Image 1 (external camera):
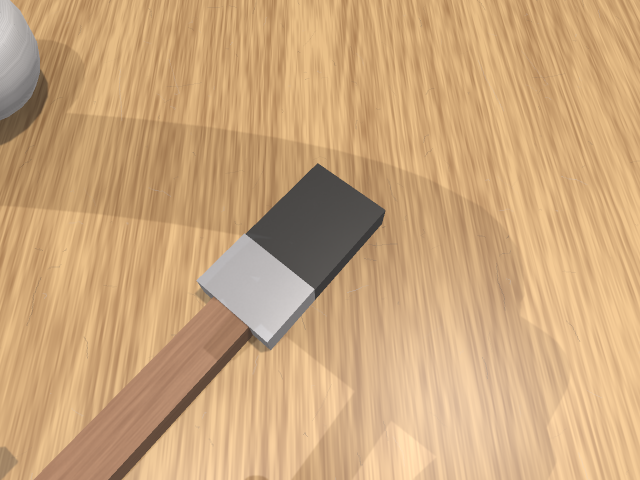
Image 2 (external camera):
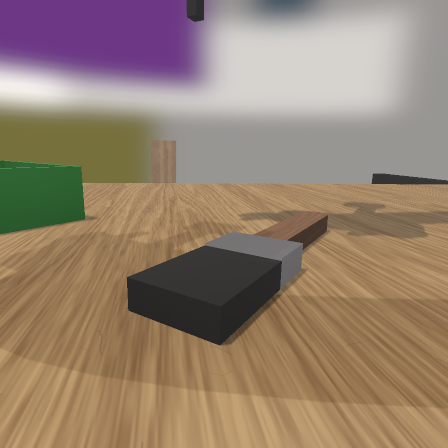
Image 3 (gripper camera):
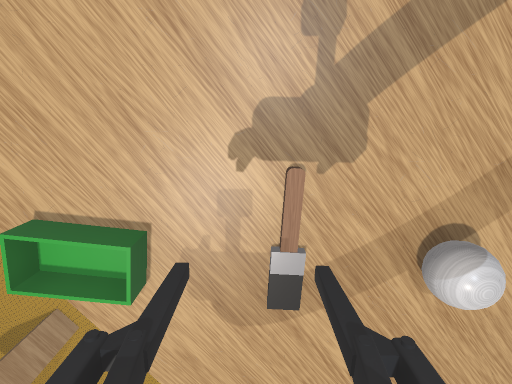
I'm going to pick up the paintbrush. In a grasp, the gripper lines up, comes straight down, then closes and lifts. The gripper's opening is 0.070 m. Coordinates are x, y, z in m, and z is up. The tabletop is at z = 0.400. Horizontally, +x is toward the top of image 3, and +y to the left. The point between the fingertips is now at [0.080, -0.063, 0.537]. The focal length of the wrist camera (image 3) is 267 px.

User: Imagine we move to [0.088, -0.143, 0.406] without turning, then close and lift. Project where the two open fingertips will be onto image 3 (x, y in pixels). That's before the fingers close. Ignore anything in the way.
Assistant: [297, 194] and [365, 196]

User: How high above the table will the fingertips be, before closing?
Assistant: 0.006 m

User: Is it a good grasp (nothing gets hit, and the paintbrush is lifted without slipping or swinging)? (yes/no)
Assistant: no
